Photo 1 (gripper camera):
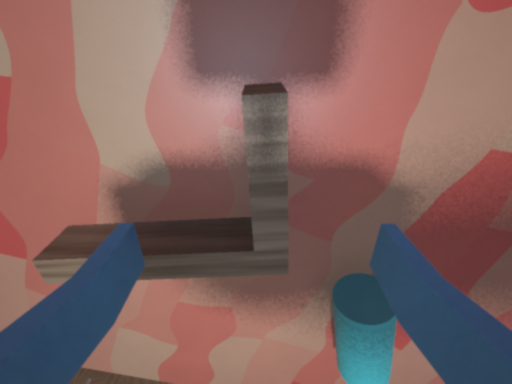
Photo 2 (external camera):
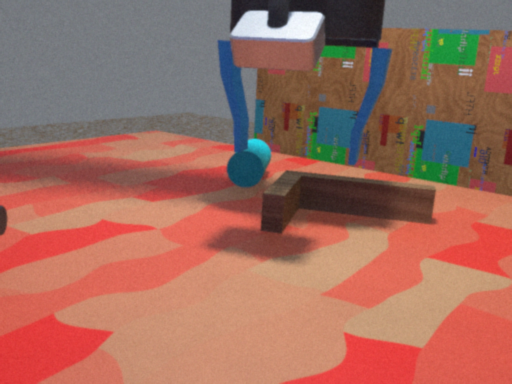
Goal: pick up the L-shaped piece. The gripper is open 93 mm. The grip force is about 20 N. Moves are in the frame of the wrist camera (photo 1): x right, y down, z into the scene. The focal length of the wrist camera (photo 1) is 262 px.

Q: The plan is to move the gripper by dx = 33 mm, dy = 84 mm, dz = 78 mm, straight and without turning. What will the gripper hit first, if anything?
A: The rod

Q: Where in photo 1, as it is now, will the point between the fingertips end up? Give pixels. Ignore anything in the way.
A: (303, 344)

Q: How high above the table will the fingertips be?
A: 25 mm

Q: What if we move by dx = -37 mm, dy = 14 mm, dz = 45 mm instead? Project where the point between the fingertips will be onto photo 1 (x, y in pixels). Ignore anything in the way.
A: (191, 254)

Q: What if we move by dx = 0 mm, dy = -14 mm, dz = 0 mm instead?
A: (257, 210)

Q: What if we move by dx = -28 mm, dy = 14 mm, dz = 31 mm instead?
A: (201, 261)

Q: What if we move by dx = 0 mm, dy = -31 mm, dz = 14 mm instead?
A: (256, 170)

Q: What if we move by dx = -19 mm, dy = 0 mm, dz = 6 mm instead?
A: (210, 242)

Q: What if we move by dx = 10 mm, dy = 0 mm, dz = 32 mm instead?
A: (276, 232)

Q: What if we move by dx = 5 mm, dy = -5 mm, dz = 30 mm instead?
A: (266, 224)
